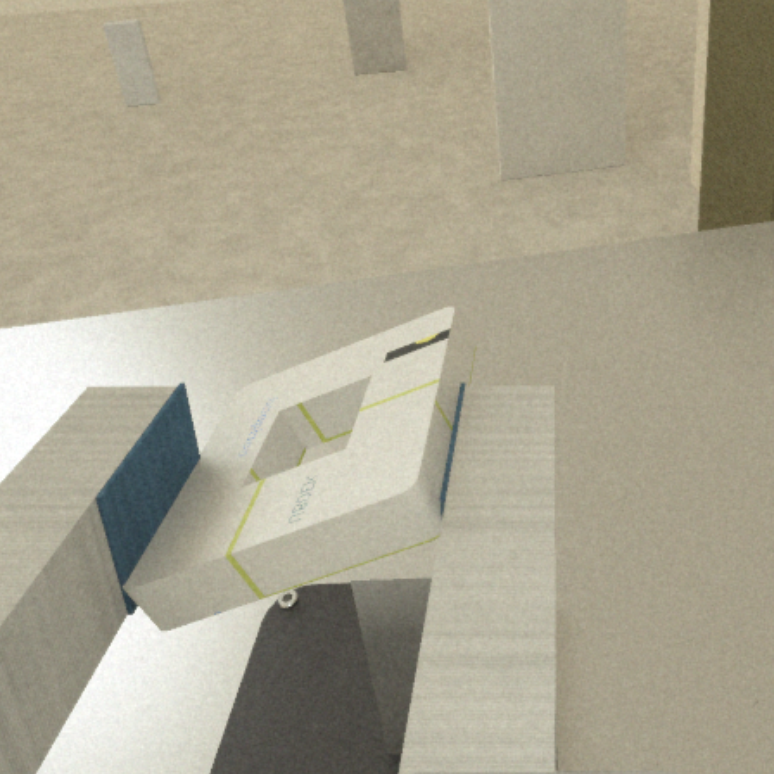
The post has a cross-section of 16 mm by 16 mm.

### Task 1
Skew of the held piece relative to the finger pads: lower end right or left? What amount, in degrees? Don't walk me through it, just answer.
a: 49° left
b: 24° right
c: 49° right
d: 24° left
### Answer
b
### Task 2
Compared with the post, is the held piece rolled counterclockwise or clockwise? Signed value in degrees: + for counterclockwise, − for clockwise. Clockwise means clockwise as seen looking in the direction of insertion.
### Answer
0
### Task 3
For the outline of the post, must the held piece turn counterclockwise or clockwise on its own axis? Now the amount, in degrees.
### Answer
0°
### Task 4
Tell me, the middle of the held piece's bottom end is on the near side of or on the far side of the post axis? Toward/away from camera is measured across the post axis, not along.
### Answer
Near side
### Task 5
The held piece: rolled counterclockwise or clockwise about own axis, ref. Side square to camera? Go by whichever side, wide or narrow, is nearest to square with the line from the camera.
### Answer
Clockwise
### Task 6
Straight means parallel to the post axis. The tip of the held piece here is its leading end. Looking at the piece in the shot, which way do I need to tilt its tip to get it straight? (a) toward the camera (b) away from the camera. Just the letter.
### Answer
b
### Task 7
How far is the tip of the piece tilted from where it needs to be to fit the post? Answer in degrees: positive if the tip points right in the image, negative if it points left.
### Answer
+19°
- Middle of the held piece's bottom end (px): x=338, y=469
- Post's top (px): x=401, y=542
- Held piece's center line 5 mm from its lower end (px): x=322, y=446
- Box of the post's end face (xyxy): [350, 507, 447, 580]
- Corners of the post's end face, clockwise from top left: x=367, y=510, x=447, y=507, x=438, y=577, x=350, y=580
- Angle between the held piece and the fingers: 89°
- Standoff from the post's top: 31.3 mm
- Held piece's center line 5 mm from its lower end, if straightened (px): x=333, y=445
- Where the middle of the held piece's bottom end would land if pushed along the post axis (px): x=366, y=601
